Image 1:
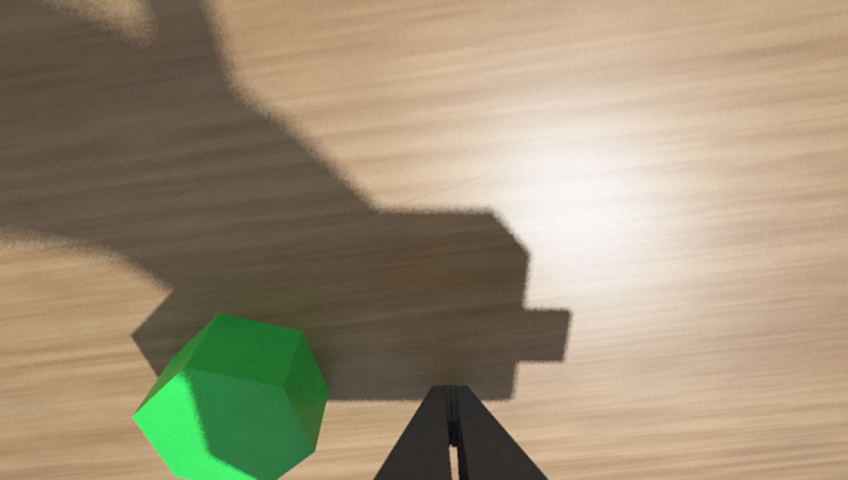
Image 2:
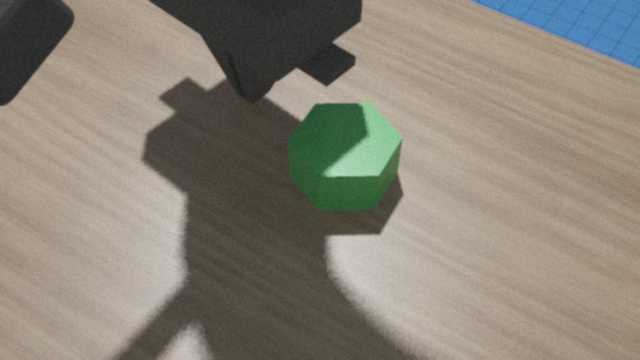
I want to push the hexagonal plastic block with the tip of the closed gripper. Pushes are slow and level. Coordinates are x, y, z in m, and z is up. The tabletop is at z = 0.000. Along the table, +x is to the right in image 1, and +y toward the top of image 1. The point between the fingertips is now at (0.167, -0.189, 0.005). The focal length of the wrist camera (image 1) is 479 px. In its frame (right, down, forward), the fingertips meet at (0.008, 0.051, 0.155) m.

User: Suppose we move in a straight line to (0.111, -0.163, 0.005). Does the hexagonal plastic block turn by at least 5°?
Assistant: Yes
